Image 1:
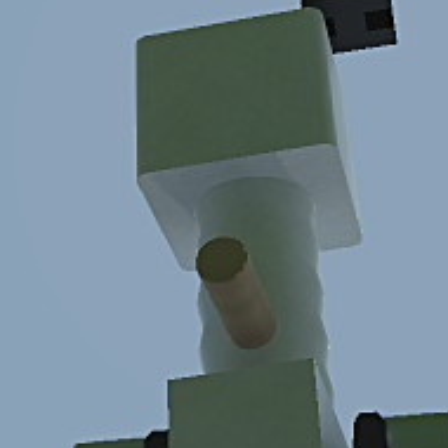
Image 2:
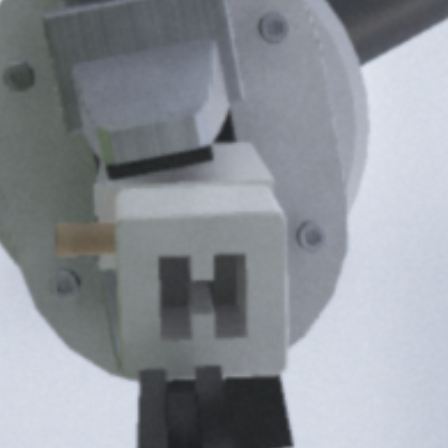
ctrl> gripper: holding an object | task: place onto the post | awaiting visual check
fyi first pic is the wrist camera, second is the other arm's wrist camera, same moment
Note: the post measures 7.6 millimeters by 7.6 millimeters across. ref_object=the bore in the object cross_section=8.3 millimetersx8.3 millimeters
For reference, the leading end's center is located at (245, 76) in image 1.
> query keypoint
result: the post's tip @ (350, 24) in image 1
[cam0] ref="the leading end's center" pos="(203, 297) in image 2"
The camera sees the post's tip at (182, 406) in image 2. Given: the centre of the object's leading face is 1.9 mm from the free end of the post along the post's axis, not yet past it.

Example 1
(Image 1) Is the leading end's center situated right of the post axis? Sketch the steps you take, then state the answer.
Leading end at (245, 76), post at (350, 24)
Gap along the axis ≈ 1.9 mm
Pushed straight on, it lands at (244, 59)
Its miss has a component of 109.4 px left
Scale that way ≈ 11.31 px/mm
Offset = 109.4 / 11.31 = 9.7 mm
=> no

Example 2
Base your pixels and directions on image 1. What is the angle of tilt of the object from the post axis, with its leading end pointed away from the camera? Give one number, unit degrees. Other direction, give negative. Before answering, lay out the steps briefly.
If it were straight, the object would be seen about 53° from end-on
It's seen about 52° from end-on
Its back end leans 53 - 52 = 1° towards the camera, so its leading end points away from the camera
=> 1

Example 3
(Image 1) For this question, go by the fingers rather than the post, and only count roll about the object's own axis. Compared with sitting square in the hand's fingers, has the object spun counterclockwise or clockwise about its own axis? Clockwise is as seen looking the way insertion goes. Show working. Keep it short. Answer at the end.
Across its leading end, its midline runs from (156, 91) to (335, 61)
Square in the fingers, that would run from (154, 82) to (336, 70)
So it's rolled about 10° counterclockwise
=> counterclockwise

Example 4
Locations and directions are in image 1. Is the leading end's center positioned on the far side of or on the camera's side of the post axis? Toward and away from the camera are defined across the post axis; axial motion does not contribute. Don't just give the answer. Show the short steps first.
Image 1: leading end at (245, 76), post at (350, 24)
Image 2: leading end at (203, 297), post at (182, 406)
Let g be the gap along the axis, d the offset away from image 1's camera, and s the offset to the right in image 1
s ≈ -9.7 mm
In image 1 it looks 3.3 mm out along the axis: 0.78 g + 0.62 d + 0.03 s = 3.3
In image 2 it looks 2.5 mm across the axis (right is positive): 1.0 d + 0.08 s = 2.5
Solving: g = 2.0 mm, d = 3.3 mm
=> far side

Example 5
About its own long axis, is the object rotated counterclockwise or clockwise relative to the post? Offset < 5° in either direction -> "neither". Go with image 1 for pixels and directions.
neither
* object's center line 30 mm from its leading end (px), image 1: (267, 388)
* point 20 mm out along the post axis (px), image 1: (377, 221)
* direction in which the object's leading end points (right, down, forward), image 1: [-0.08, -0.82, 0.57]
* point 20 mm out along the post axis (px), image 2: (178, 343)
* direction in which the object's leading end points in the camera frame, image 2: [0.07, 0.19, -0.98]
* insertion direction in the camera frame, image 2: [0.04, 0.18, -0.98]
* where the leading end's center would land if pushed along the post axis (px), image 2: (204, 302)

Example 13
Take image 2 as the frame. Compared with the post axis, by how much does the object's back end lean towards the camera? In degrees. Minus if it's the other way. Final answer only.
0
